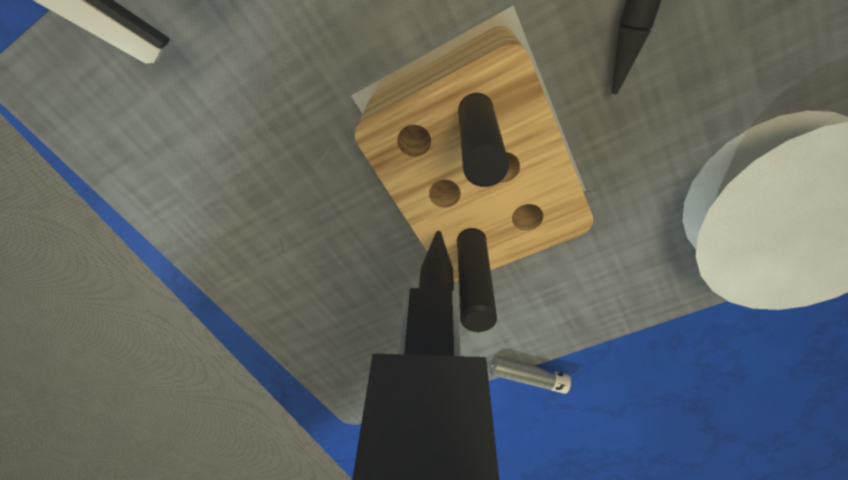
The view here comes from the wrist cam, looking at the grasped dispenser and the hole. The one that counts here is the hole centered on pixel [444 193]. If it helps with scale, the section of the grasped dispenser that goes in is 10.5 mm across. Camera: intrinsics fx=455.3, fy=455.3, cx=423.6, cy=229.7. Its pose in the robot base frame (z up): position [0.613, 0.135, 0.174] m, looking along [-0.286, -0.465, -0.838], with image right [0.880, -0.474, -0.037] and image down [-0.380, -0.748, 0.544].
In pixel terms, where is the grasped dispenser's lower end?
(438, 232)

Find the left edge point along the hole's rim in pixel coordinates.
(428, 193)

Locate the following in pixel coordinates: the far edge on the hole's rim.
(444, 207)

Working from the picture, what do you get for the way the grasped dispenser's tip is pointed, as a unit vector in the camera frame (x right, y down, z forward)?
[0.05, -0.54, 0.84]

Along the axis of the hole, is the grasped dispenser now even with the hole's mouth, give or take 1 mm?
Yes

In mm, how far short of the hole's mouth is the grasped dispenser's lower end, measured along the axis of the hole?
0.2 mm

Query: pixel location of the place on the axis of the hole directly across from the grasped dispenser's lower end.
(444, 194)

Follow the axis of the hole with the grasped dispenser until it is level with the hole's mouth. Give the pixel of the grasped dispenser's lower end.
(438, 232)

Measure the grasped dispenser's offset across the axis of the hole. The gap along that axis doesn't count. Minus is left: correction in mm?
2.1 mm

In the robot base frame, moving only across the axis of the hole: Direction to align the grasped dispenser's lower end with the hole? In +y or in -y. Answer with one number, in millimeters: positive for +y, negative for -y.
+13.1

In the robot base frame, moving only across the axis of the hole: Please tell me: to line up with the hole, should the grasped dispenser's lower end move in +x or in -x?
+x

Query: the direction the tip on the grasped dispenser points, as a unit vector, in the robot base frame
[0.01, -0.01, -1.00]

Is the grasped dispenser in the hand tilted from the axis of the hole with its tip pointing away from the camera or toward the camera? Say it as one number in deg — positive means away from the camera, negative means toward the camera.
0

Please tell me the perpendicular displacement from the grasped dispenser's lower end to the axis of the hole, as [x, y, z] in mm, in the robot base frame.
[9.2, 13.1, 0.0]

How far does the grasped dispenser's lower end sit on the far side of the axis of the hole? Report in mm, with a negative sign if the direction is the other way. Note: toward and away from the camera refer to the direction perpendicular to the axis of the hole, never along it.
+15.8
